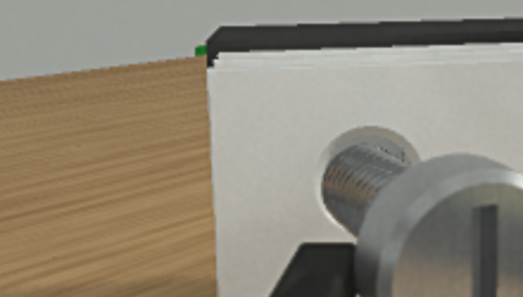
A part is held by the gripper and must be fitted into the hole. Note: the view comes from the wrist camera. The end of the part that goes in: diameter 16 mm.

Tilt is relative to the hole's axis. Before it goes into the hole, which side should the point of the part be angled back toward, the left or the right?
It should be angled back toward the right.
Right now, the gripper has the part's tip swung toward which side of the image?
Left
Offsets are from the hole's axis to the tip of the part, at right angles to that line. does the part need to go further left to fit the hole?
no
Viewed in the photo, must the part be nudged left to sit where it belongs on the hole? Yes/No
No
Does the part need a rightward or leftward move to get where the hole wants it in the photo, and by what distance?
Rightward, 2.0 mm
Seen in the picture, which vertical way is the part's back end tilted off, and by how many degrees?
Down, 2.4°
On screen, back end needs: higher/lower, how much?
Higher, 2.4°
